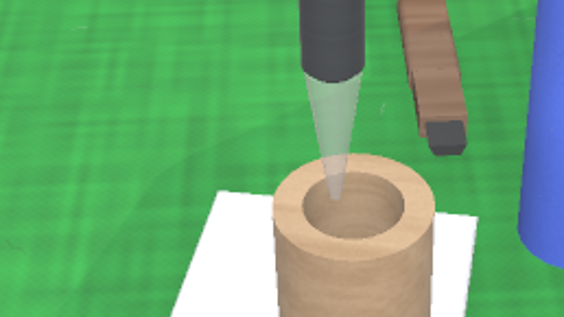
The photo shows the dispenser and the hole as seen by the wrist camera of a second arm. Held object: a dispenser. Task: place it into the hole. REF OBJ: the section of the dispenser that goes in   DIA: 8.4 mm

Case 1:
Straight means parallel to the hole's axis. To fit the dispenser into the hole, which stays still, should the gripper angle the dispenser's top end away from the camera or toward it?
Angle the top end 2 degrees toward the camera.

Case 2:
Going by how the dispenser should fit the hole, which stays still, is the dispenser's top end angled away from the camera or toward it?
The top end is angled 2 degrees away from the camera.

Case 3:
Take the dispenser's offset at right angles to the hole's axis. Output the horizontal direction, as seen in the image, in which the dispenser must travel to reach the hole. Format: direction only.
right

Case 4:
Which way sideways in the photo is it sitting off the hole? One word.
left

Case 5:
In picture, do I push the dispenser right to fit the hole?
Yes
